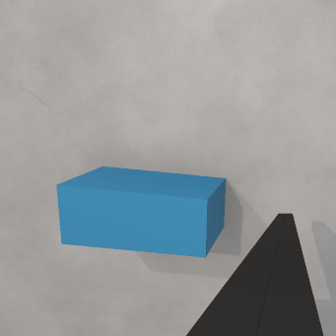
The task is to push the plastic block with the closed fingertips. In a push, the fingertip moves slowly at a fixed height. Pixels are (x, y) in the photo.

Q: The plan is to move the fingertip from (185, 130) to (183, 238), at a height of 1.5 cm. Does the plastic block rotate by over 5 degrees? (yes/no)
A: yes
